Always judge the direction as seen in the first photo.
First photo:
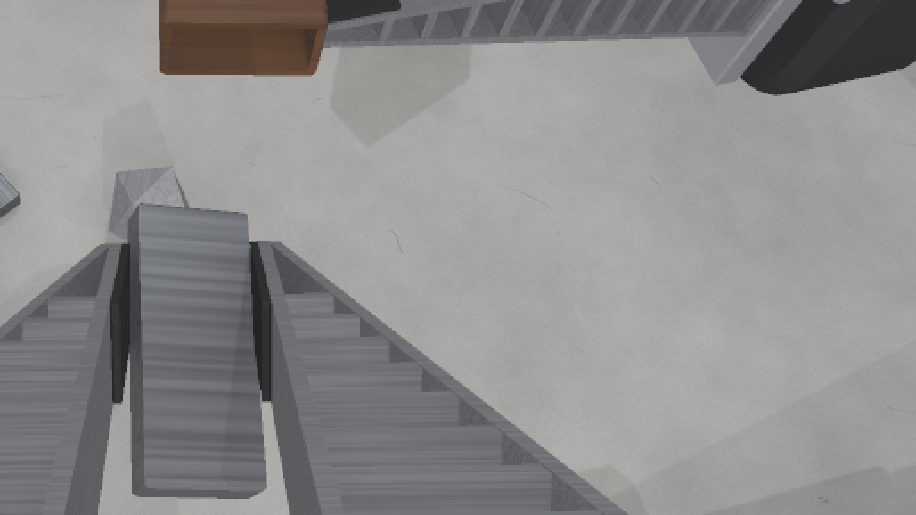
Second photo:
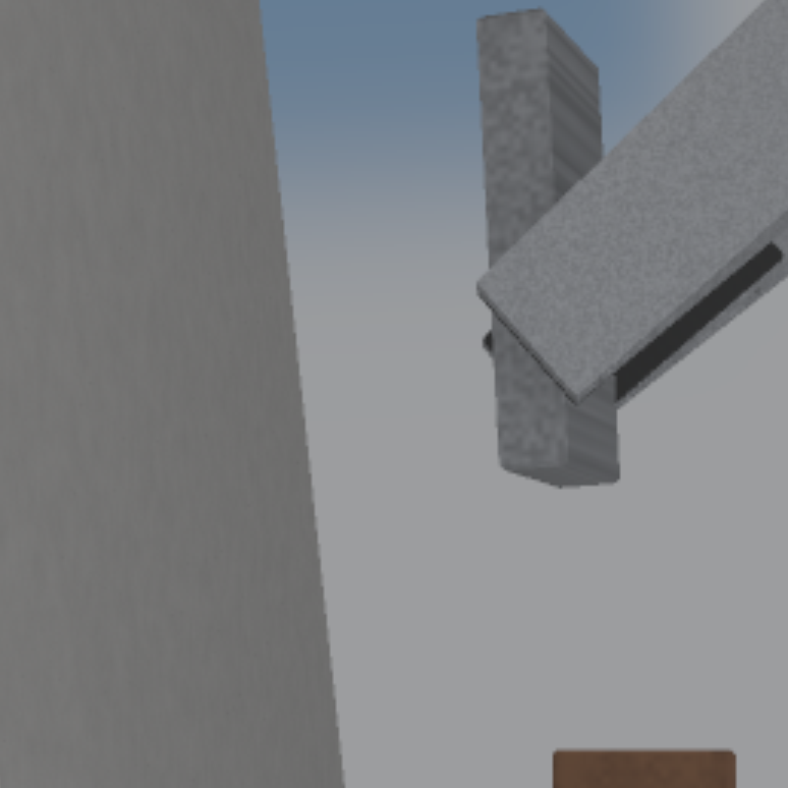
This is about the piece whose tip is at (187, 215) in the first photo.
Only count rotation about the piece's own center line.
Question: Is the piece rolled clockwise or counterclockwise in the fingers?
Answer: clockwise
